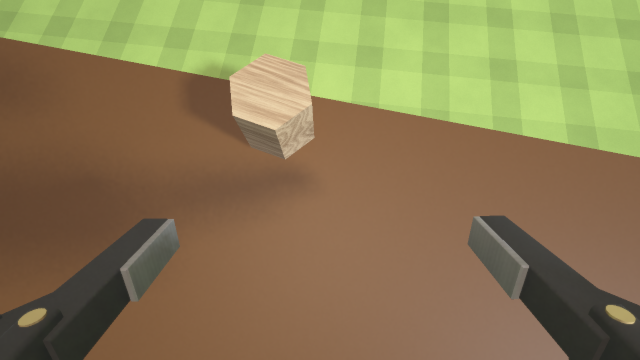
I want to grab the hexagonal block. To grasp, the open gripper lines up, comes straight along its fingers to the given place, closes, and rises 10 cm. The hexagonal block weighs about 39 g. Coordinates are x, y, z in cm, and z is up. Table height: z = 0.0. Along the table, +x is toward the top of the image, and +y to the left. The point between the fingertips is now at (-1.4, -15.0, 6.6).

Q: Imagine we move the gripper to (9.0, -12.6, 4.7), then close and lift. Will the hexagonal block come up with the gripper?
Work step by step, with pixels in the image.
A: Open fingertips: (178, 47) and (378, 44)
Their height above the table: 4.7 cm
Way in: clear.
Between the pads: nothing. They close 0.2 cm short of it.
Answer: No
